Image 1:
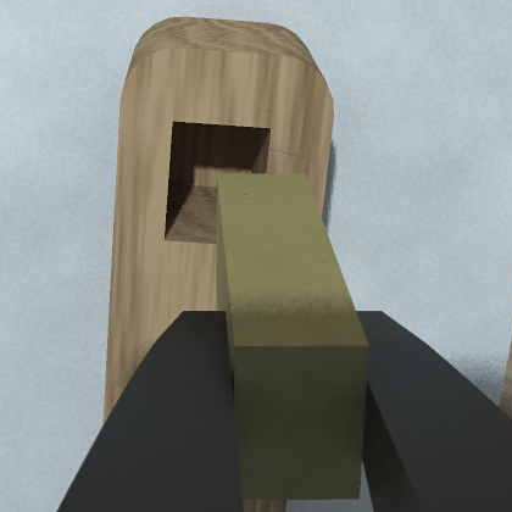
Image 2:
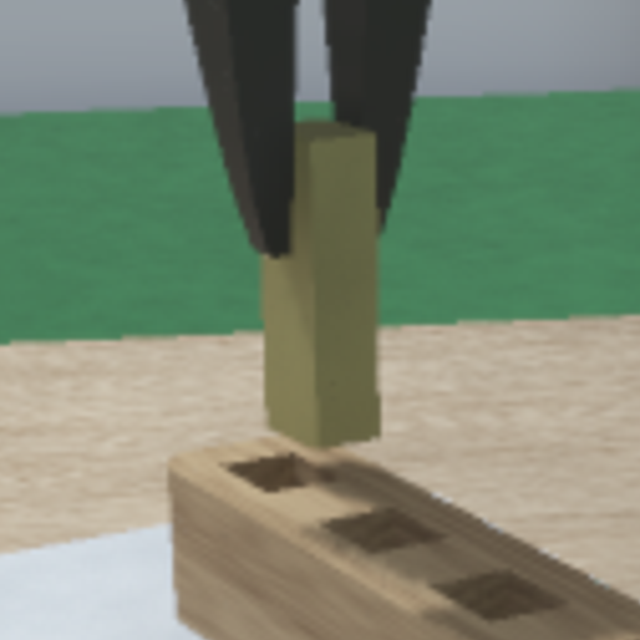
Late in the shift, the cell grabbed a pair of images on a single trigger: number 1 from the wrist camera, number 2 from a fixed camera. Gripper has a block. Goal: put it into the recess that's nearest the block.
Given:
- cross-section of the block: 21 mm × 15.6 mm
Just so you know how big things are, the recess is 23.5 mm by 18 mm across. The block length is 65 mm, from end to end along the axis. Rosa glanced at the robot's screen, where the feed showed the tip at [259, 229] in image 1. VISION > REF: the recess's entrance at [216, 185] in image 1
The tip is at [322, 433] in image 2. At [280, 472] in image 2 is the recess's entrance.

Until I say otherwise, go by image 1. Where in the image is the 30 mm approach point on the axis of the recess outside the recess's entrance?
[220, 245]
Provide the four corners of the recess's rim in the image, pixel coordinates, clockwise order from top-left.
[172, 121], [270, 128], [258, 247], [164, 240]
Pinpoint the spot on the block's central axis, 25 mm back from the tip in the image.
[271, 287]
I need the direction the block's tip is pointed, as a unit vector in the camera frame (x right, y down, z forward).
[-0.01, -0.32, 0.95]
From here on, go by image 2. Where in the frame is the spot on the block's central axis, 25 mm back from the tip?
[320, 318]
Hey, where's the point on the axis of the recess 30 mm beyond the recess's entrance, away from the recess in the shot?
[275, 336]
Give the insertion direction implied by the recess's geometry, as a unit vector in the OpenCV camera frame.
[0.02, 0.93, 0.37]
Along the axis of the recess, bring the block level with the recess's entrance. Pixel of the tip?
[323, 472]
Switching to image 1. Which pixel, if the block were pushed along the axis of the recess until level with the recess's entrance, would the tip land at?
[257, 212]
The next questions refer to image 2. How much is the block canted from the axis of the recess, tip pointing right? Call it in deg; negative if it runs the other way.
-1
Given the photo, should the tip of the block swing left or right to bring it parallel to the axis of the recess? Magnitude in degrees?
1° right
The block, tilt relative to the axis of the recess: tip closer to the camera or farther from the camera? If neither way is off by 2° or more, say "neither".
neither
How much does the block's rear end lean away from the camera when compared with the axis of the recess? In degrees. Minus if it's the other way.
0
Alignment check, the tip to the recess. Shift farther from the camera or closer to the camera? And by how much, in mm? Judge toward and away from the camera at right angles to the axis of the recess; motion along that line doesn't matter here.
0.8 mm farther
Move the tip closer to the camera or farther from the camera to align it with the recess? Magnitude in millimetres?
0.8 mm farther
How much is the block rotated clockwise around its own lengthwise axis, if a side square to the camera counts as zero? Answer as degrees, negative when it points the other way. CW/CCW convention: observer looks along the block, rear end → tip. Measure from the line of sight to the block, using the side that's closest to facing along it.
-31
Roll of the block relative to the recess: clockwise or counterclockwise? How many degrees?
4° counterclockwise
